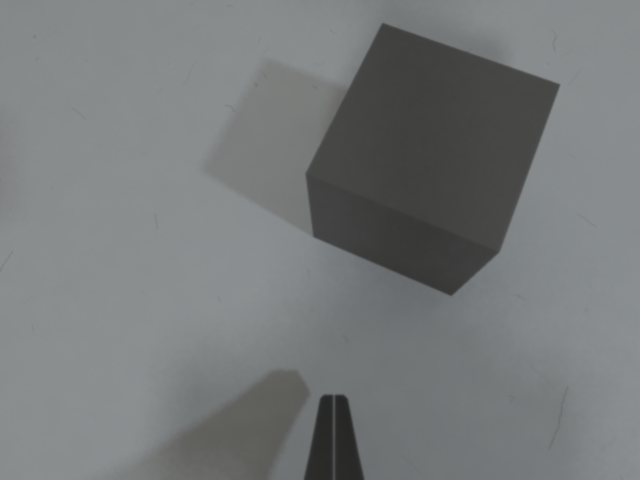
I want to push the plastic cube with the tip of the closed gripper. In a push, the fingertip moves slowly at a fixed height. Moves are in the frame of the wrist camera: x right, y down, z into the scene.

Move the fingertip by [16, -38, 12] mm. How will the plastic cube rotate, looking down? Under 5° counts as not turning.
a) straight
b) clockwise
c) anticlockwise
a
